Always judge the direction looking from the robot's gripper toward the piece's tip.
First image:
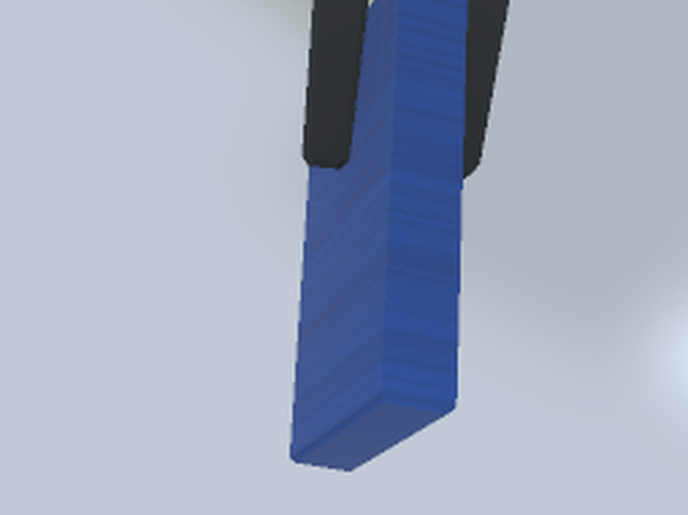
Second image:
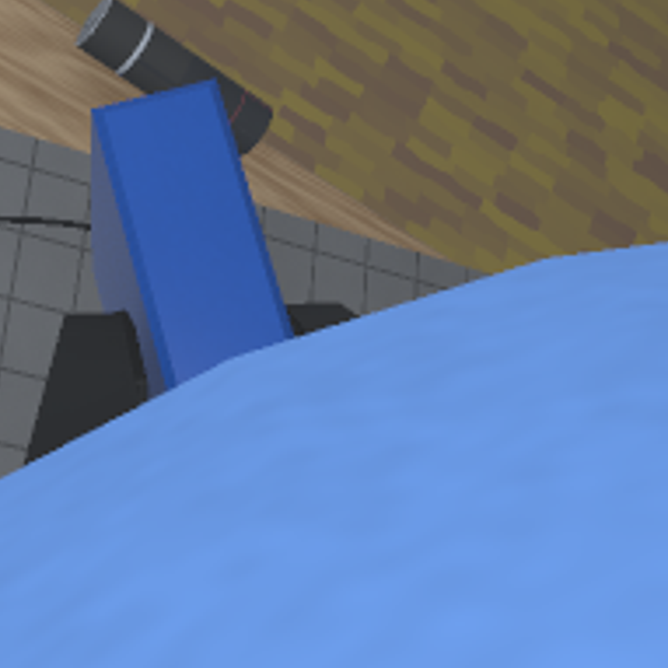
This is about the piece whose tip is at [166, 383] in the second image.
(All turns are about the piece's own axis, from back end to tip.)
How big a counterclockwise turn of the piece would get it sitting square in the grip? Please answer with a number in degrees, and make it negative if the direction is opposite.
-12
